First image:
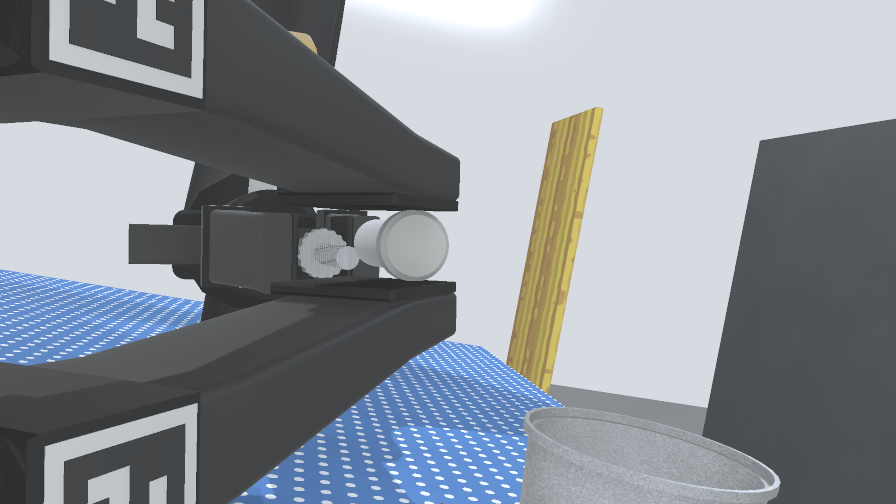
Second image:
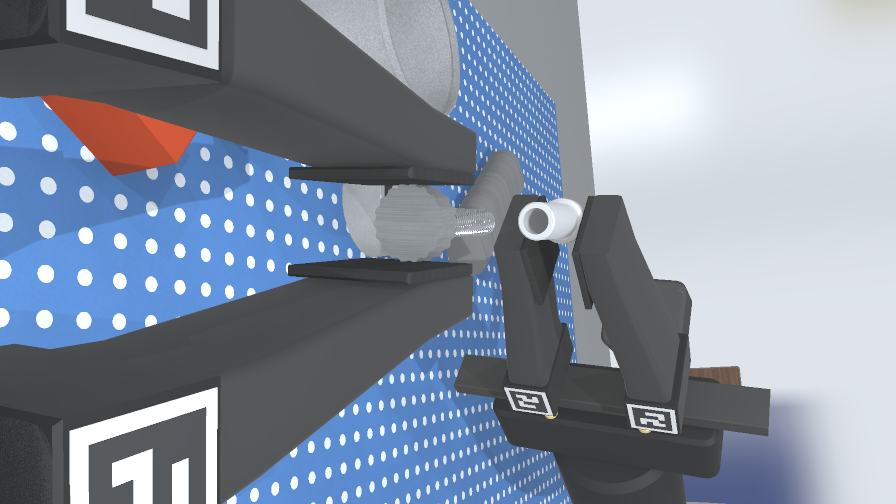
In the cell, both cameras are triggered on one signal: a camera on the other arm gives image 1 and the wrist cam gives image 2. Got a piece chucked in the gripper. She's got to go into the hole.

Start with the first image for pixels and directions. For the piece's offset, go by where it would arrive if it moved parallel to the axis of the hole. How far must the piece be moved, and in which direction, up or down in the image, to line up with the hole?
4.3 mm up
